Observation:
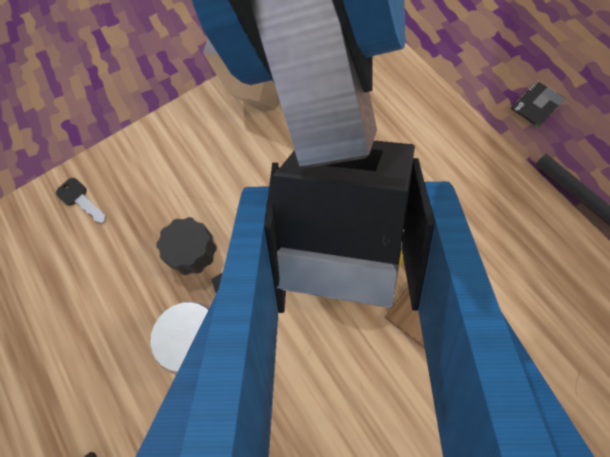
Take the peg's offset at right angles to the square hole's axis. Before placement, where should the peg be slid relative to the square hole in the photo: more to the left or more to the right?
It should be slid more to the right.
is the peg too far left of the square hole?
yes
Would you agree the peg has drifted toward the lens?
Yes
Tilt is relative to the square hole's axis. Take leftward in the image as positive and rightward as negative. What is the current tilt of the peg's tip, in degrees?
-16.3°
